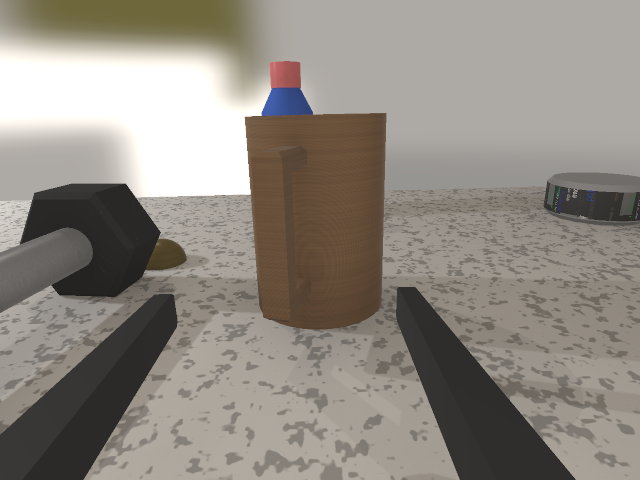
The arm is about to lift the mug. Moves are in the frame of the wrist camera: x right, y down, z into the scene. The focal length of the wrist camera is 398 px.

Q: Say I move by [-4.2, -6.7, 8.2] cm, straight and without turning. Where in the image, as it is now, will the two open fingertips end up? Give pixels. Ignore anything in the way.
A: [153, 154] and [288, 150]

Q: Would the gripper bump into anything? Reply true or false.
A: true

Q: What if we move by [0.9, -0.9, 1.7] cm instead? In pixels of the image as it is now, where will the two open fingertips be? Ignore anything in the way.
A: [218, 275] and [413, 269]

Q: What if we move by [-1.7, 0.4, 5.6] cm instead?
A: [183, 297] and [337, 292]

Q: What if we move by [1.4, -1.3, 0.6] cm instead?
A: [223, 267] and [433, 261]

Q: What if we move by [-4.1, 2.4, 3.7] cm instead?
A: [110, 351] and [281, 346]
